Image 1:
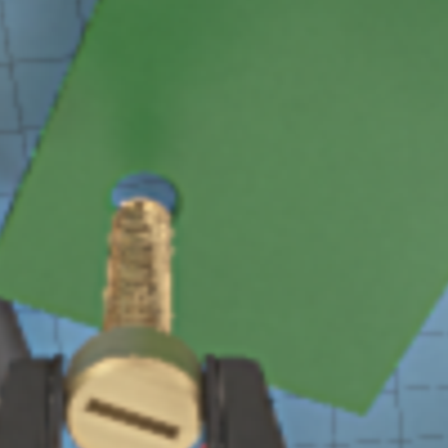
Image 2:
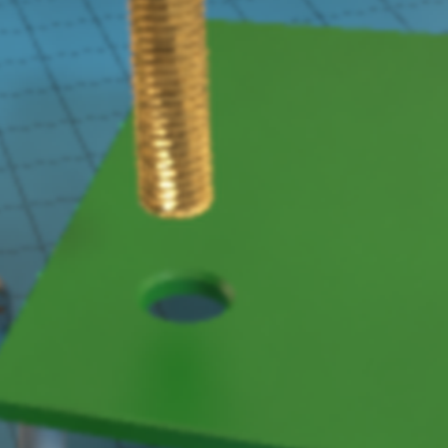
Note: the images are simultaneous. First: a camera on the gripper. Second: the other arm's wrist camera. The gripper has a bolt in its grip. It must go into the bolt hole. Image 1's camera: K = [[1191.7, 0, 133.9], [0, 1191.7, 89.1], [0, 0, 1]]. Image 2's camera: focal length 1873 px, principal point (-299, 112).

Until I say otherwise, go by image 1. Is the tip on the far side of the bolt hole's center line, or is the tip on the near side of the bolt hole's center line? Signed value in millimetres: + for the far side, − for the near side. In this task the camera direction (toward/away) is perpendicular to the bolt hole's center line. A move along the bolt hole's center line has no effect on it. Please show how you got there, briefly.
Image 1: tip at (141, 222), bolt hole at (143, 204)
Image 2: tip at (175, 201), bolt hole at (185, 295)
Let g be the gap along the axis, d the offset away from image 1's camera, and s the offset to the right in image 1
s ≈ -0.3 mm
In image 1 it looks 2.4 mm out along the axis: 0.53 g + 0.85 d = 2.4
In image 2 it looks 10.4 mm out along the axis: 0.83 g - 0.55 d + 0.07 s = 10.4
Solving: g = 10.2 mm, d = -3.5 mm
Final answer: -3.5
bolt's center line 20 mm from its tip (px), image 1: (137, 316)
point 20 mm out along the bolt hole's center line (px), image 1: (142, 288)
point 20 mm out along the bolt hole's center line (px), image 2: (180, 140)
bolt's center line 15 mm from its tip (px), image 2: (169, 82)
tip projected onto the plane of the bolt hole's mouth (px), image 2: (177, 278)
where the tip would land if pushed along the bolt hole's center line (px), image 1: (142, 182)
